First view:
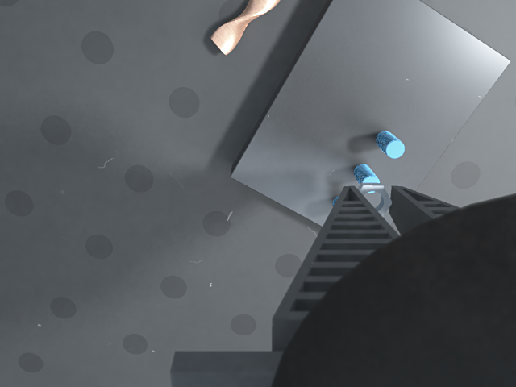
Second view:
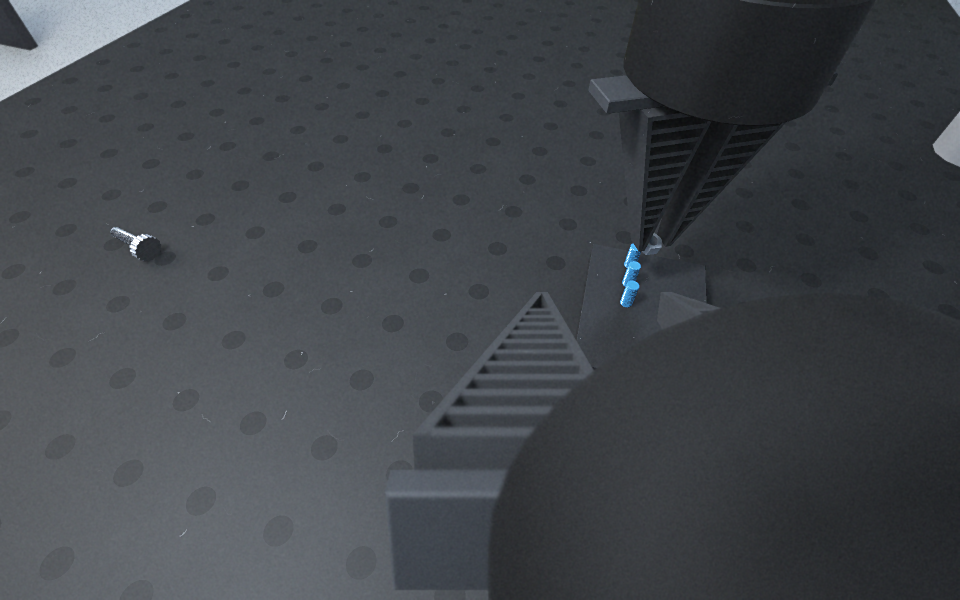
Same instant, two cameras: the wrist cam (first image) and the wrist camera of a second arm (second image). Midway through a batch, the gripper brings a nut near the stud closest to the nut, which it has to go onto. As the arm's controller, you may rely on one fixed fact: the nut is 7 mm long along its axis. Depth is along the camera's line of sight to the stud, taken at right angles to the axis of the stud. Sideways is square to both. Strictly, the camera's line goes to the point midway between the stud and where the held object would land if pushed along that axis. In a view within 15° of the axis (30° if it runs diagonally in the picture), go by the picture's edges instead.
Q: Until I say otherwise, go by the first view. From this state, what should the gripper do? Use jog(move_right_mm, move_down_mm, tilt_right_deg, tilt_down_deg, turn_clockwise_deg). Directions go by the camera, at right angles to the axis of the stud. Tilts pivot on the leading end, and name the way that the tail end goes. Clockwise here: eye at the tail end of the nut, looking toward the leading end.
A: jog(3.9, -0.4, 6, 9, 0)
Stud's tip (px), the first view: [370, 184]
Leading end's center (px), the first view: [370, 198]
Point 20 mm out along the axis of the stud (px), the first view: [382, 201]
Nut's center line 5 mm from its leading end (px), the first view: [371, 201]
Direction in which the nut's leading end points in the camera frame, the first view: [0.10, -0.20, 0.98]
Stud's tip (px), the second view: [635, 265]
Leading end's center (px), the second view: [646, 246]
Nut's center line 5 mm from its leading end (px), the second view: [650, 241]
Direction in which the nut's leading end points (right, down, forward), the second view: [-0.16, 0.53, 0.83]
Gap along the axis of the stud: 15 mm
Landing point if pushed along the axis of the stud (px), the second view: [640, 263]
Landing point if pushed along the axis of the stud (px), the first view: [361, 185]
